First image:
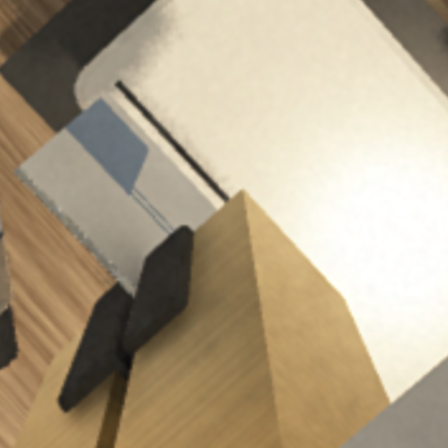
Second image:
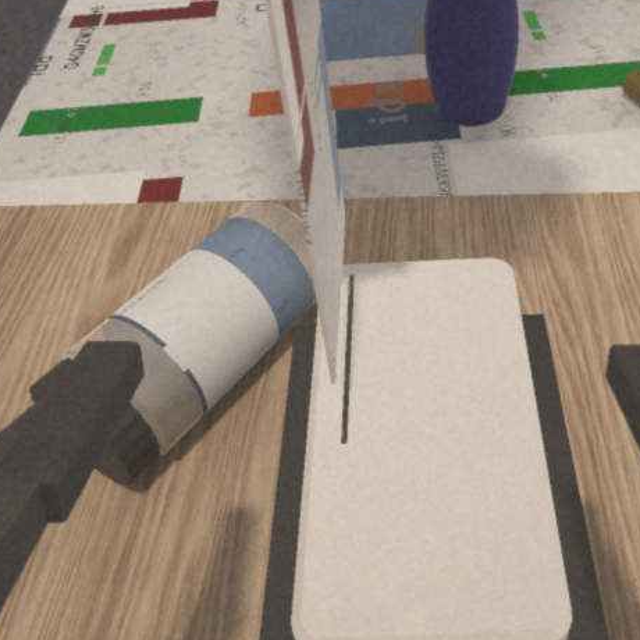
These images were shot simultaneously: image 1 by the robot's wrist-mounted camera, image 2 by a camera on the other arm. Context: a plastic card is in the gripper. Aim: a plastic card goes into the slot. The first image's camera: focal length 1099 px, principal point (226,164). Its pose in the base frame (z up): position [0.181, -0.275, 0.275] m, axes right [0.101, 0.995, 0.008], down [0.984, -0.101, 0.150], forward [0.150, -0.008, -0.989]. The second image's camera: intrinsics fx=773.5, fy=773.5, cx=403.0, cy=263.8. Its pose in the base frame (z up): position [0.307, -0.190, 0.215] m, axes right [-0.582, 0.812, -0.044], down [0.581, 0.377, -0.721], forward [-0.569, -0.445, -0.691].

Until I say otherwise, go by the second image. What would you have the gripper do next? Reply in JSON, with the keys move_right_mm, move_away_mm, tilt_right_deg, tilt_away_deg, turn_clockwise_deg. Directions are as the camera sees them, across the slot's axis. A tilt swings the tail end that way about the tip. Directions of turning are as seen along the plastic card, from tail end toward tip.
{"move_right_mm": 0.1, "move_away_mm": -0.2, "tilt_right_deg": 0, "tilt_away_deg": 0, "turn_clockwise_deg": 0}
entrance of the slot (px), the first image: (213,185)
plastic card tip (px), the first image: (211,206)
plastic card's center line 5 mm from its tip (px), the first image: (211,211)
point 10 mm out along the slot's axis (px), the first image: (213,194)
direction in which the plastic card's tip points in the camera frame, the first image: [-0.01, -0.15, 0.99]
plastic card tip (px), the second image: (339,290)
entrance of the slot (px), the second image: (348,350)
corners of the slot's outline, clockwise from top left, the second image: (349,277), (354,276), (347,440), (341,440)
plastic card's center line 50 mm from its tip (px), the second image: (312,105)
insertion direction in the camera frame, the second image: [0.04, 0.72, 0.69]
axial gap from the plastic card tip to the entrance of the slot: 2.14 cm
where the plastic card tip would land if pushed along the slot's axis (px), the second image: (347,350)
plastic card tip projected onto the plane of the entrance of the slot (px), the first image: (212,185)
